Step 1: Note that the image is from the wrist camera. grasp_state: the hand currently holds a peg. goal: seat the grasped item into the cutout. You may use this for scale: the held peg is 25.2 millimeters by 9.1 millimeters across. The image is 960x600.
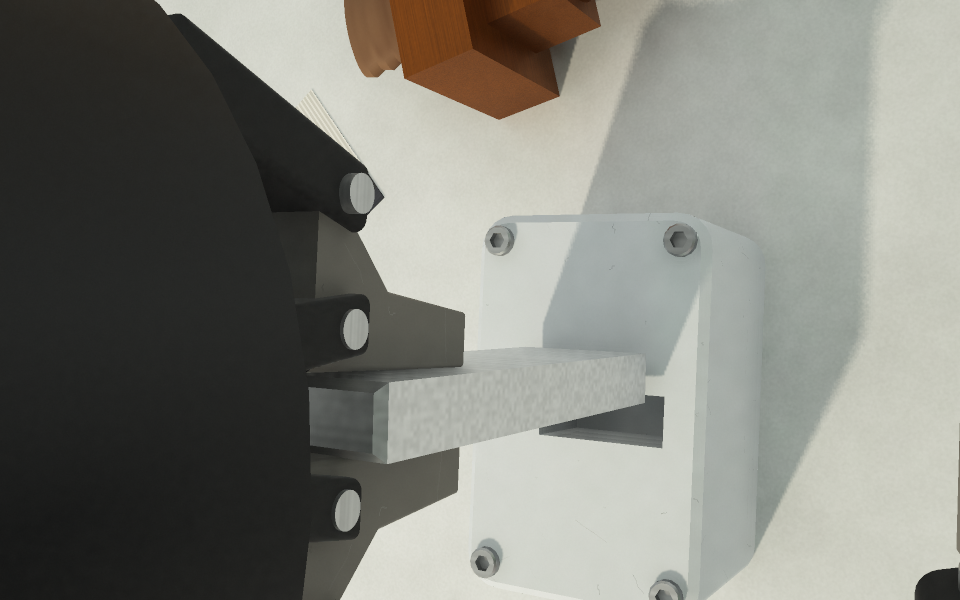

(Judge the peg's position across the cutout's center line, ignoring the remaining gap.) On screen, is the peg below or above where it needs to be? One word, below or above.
above

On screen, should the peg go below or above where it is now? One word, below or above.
below

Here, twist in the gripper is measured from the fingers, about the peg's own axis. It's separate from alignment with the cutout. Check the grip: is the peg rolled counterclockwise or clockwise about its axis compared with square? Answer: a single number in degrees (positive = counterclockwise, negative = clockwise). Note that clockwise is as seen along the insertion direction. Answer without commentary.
0.0

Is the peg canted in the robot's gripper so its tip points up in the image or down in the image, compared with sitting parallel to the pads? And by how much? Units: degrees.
1.9° up

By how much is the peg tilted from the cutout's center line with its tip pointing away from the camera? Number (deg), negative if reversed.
-1.3

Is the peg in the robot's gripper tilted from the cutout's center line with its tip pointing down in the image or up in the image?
up

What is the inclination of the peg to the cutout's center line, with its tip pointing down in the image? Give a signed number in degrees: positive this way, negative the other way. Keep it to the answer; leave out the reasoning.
-1.7

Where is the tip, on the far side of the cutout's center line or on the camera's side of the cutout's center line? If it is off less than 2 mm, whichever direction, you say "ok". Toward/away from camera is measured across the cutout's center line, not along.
ok

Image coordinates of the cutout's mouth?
(599, 416)

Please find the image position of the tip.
(585, 373)

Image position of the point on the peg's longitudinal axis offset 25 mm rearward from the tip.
(525, 382)

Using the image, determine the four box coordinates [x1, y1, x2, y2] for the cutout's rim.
[538, 386, 664, 448]

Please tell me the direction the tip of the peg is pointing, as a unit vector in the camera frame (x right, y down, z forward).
[0.51, 0.01, 0.86]

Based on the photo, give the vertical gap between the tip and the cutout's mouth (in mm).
3

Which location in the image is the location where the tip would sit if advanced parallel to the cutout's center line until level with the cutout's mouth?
(591, 373)

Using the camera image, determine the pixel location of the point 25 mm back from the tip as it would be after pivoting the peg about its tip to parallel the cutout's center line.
(527, 377)

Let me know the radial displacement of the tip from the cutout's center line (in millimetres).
9

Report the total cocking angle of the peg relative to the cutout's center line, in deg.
2.1
